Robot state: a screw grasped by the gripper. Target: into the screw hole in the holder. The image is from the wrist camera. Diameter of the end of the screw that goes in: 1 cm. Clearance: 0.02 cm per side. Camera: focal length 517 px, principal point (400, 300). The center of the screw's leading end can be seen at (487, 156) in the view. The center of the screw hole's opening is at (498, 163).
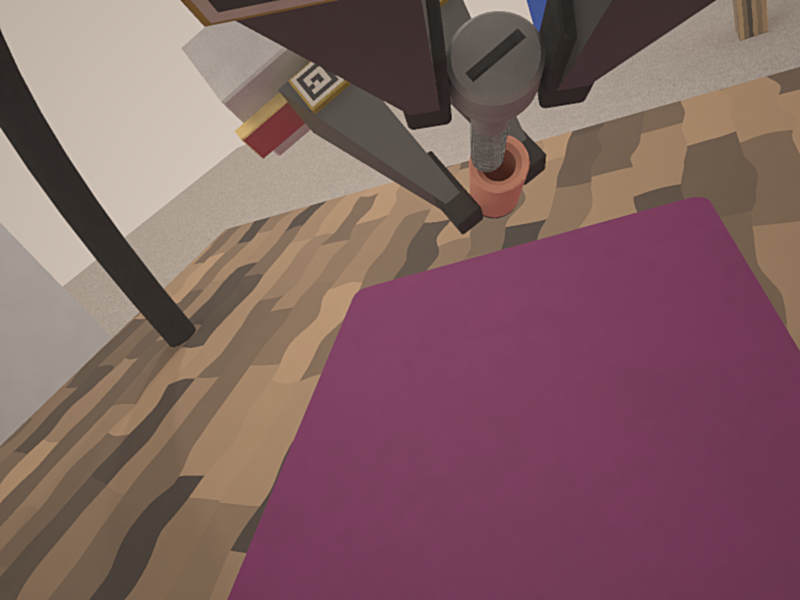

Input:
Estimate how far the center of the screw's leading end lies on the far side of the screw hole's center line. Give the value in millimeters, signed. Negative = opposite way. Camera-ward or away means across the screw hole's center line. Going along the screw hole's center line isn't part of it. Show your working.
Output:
Leading end at (487, 156), screw hole at (498, 163)
Gap along the axis ≈ 0.2 mm
Pushed straight in, it lands at (487, 157)
Its miss has a component of 5.3 px further from the camera
Scale that way ≈ 3.27 px/mm
Offset = 5.3 / 3.27 = 1.6 mm
So: 1.6

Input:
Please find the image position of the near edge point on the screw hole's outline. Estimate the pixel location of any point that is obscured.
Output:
(497, 180)

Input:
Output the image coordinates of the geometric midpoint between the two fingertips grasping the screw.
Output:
(492, 89)

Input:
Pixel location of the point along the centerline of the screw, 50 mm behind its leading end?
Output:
(493, 75)

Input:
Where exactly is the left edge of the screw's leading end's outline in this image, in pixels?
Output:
(471, 155)

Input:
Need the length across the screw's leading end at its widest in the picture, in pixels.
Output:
32 px

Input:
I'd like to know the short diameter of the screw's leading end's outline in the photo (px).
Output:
31 px

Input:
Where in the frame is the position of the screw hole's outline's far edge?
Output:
(500, 146)

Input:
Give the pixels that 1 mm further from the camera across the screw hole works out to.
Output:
3.3

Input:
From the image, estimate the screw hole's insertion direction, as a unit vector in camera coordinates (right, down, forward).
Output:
[0.14, 0.06, 0.99]

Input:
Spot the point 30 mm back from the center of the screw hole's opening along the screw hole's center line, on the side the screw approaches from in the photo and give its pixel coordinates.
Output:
(504, 124)
